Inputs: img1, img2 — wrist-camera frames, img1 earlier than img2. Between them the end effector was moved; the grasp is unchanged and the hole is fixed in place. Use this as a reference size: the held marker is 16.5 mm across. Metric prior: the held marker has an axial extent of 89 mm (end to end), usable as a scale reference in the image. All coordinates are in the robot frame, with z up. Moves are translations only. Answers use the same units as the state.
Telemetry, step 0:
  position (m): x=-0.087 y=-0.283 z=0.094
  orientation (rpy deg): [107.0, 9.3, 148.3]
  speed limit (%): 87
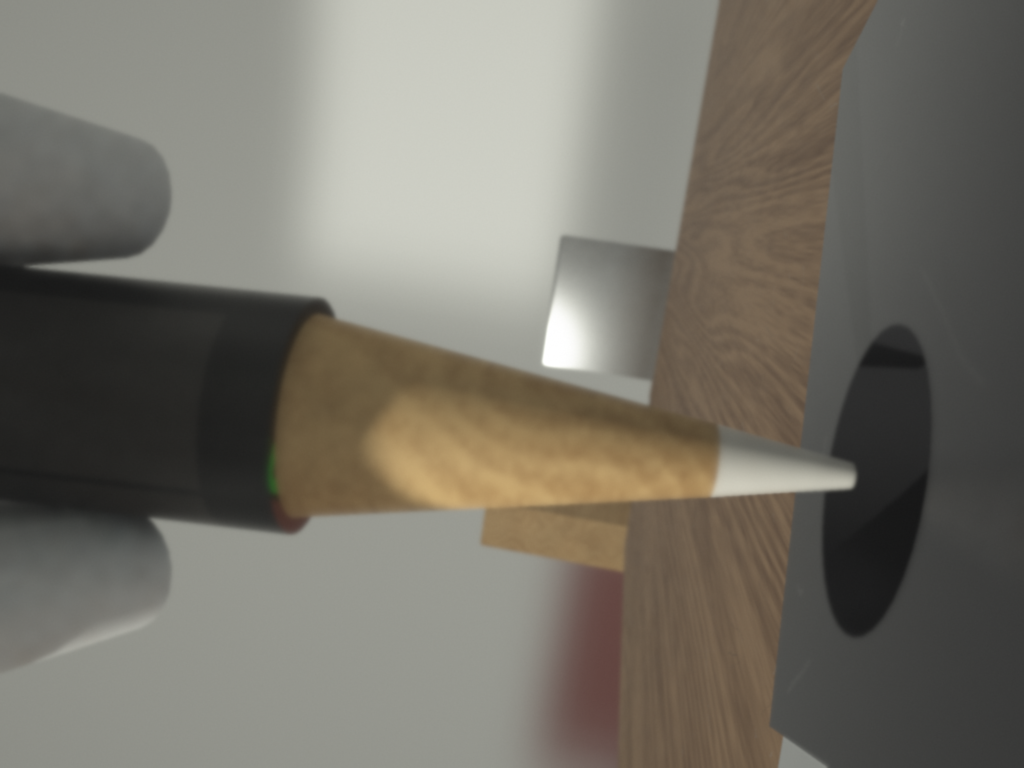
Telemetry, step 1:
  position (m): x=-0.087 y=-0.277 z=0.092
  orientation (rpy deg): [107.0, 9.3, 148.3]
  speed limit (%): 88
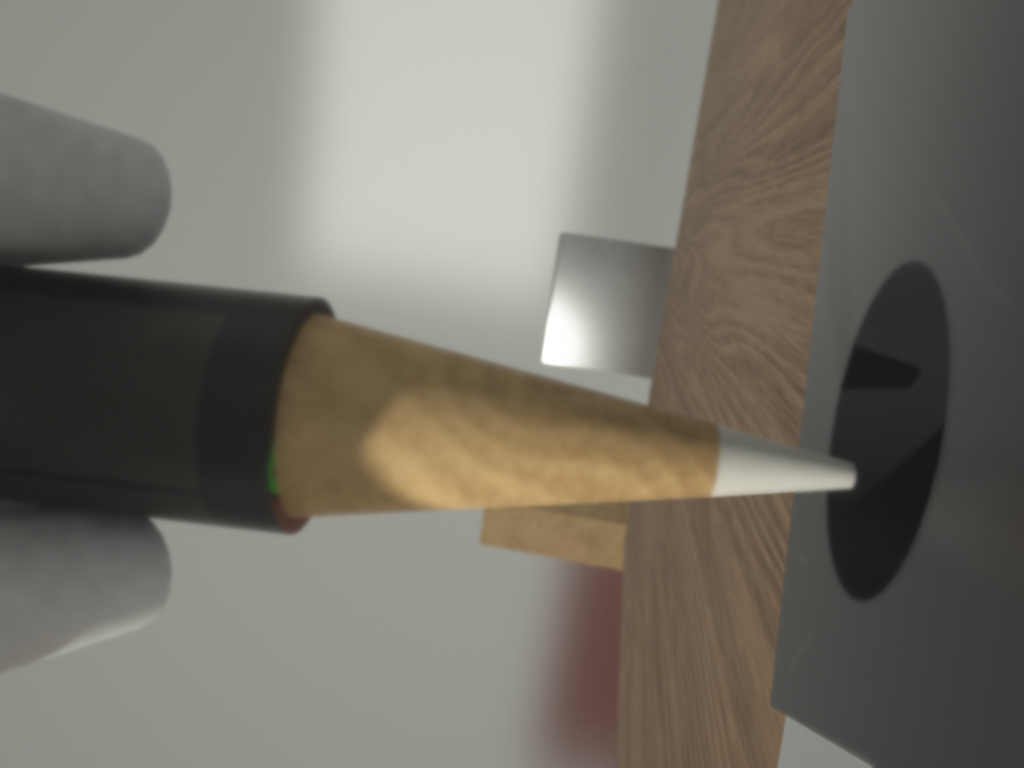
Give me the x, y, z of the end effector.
x=-0.087 y=-0.277 z=0.092

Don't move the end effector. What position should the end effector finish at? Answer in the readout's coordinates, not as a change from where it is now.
x=-0.087 y=-0.277 z=0.092
